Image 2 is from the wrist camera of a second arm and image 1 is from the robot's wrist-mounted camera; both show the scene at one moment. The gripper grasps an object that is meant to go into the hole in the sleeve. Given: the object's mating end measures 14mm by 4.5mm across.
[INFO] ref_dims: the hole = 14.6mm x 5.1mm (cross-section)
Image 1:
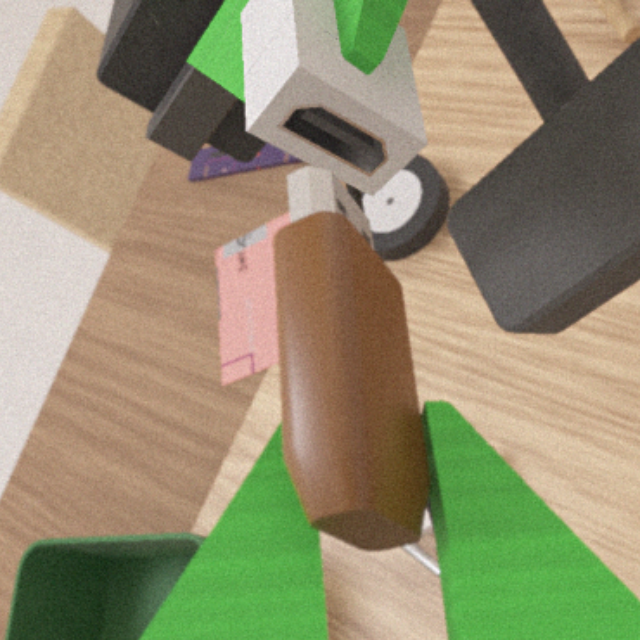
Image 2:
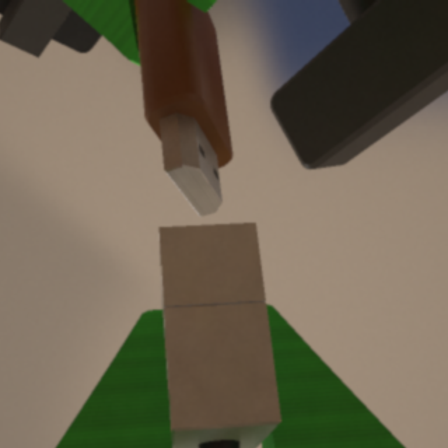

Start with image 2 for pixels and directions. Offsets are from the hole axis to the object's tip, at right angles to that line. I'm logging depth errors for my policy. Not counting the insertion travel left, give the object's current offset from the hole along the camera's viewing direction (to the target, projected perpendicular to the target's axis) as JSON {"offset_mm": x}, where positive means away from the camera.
{"offset_mm": 3}

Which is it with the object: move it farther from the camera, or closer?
Move it closer to the camera, 3 mm.

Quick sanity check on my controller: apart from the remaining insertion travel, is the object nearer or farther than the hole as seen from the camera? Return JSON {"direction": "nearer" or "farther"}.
{"direction": "farther"}
